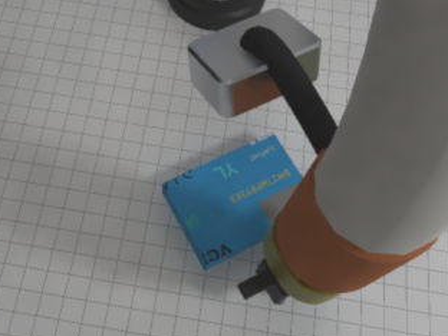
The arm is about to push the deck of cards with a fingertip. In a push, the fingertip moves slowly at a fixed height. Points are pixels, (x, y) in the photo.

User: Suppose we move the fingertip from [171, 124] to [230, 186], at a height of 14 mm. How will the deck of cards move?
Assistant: It slides along with almost no turn.
